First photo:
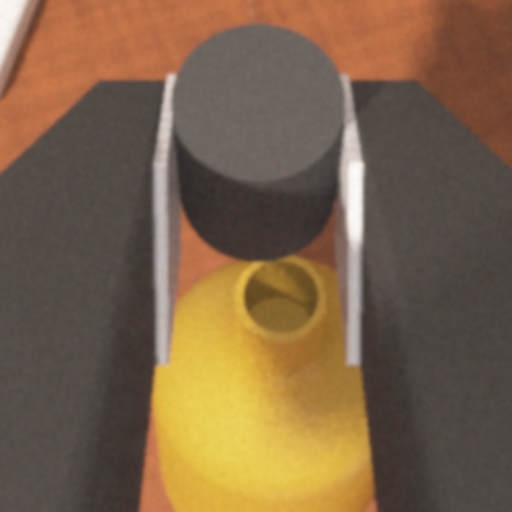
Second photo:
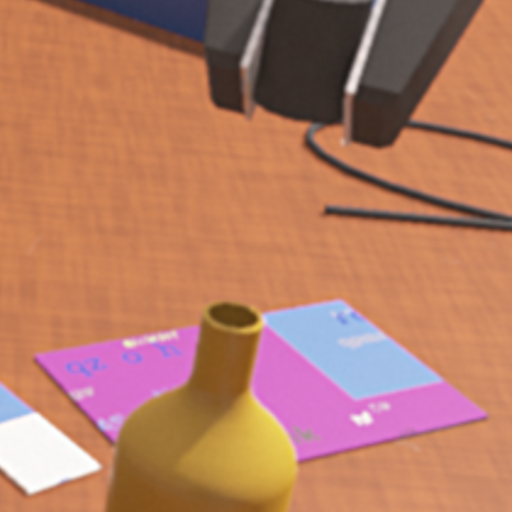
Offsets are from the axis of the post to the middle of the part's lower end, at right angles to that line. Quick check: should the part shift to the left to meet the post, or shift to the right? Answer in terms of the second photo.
It should shift to the left.
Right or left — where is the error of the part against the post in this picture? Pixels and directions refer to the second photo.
Right
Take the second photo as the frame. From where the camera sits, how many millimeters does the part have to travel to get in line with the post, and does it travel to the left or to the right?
3.4 mm, to the left
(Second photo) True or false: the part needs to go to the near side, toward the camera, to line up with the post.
True
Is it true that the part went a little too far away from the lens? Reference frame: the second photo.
Yes
